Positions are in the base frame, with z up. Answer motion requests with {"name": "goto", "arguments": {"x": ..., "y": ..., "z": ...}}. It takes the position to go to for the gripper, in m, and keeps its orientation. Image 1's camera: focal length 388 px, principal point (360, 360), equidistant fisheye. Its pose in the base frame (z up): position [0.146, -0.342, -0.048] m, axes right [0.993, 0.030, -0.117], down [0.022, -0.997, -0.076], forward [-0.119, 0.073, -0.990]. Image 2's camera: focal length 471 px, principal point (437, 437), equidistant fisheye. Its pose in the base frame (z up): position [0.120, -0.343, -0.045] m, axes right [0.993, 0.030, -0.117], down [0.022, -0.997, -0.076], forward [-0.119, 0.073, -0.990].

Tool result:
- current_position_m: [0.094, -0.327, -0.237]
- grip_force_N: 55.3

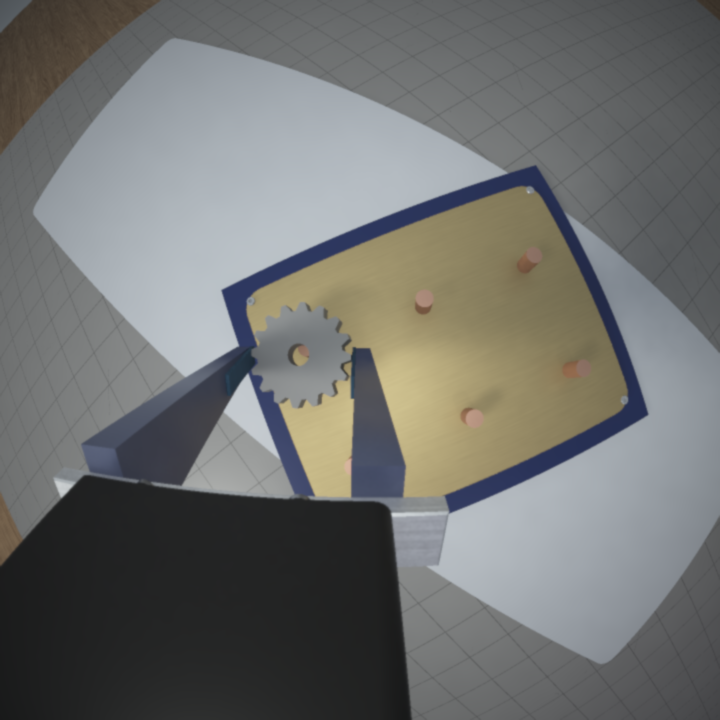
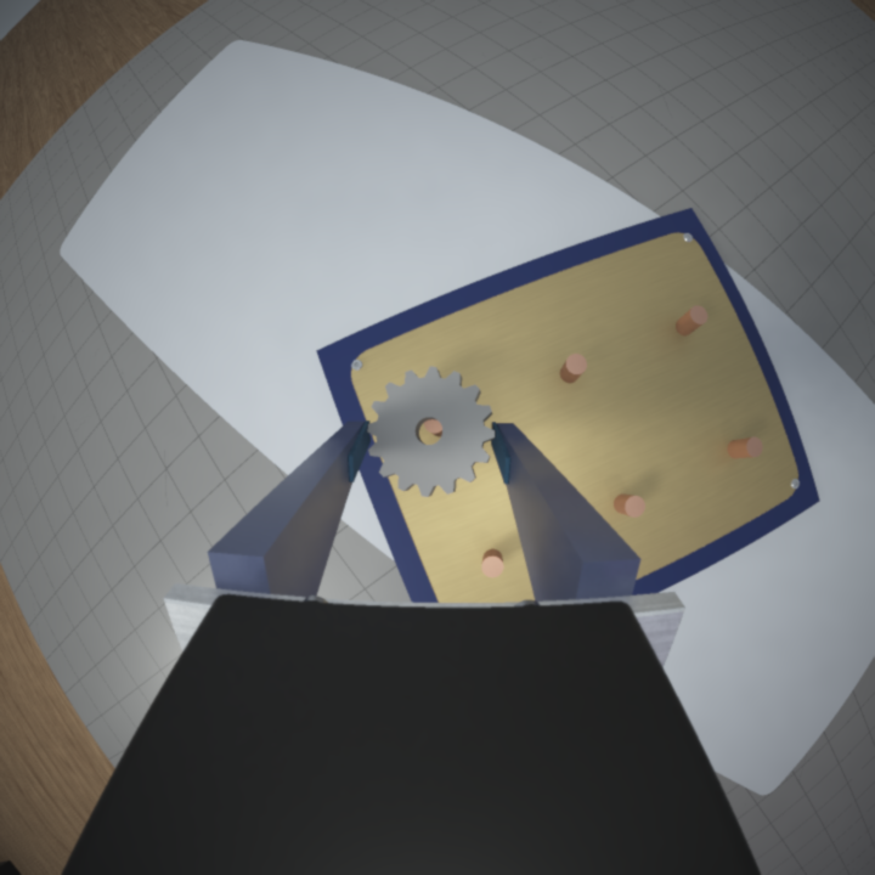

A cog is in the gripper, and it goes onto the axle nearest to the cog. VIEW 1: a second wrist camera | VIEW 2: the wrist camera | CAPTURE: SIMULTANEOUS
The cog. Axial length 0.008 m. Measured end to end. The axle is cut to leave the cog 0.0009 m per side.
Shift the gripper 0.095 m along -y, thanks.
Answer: {"name": "goto", "arguments": {"x": 0.094, "y": -0.422, "z": -0.237}}
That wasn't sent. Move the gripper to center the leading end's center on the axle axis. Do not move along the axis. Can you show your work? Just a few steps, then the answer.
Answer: Now at [0.094, -0.327, -0.237]
Move by [0.000, 0.005, 0.000]
x: 0.094 + 0.000 = 0.094
y: -0.327 + 0.005 = -0.322
z: -0.237 + 0.000 = -0.237
So: {"name": "goto", "arguments": {"x": 0.094, "y": -0.322, "z": -0.237}}
